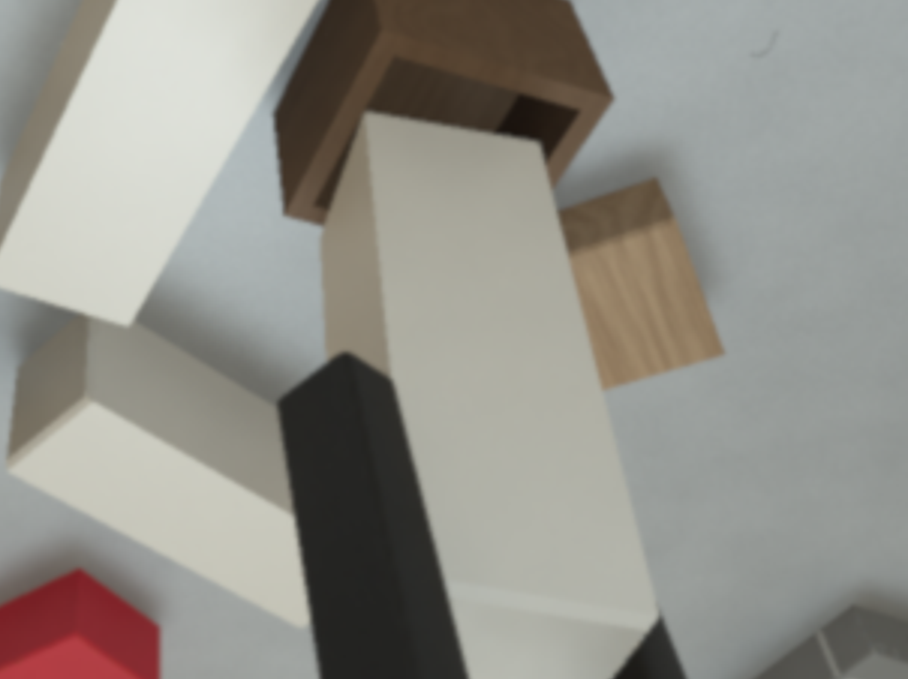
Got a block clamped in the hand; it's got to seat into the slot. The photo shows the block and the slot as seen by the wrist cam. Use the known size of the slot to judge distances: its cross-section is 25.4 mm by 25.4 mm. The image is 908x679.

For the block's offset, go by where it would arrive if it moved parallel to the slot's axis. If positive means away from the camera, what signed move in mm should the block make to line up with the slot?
-3.0 mm
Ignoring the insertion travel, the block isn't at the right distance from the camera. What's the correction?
Bring it closer to the camera.
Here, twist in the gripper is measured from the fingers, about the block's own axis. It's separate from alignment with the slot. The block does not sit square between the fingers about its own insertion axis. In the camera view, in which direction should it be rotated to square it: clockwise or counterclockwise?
Clockwise
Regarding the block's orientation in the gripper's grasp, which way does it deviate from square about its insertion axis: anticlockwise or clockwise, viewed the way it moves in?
Anticlockwise
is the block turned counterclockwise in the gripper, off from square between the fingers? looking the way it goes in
yes
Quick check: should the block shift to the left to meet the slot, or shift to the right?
It should shift to the right.
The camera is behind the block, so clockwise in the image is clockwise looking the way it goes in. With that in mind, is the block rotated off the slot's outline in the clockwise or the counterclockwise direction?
It's rotated off in the counterclockwise direction.
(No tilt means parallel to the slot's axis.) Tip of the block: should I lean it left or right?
Left.
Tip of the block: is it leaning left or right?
Right.
